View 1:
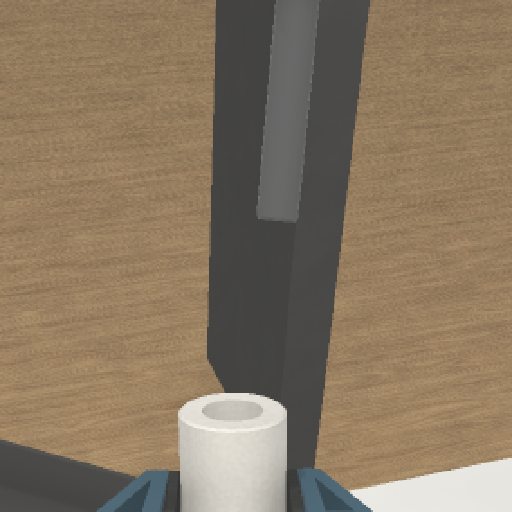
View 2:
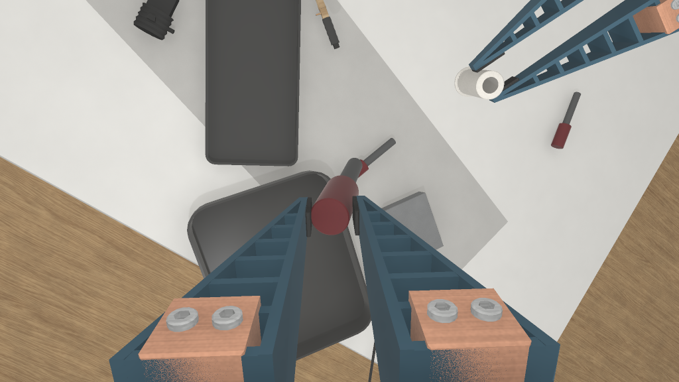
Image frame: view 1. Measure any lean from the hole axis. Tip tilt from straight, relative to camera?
10° toward the camera.
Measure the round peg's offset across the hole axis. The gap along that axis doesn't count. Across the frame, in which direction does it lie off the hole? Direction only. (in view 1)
right
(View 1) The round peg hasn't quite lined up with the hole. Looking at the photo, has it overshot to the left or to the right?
It has overshot to the right.
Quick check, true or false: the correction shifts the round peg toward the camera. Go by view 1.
True
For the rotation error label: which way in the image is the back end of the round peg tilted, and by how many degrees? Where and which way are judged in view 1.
Right, 5°
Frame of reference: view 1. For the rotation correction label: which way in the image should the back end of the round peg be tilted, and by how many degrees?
Left, 5°
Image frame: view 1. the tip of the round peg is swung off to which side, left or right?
left
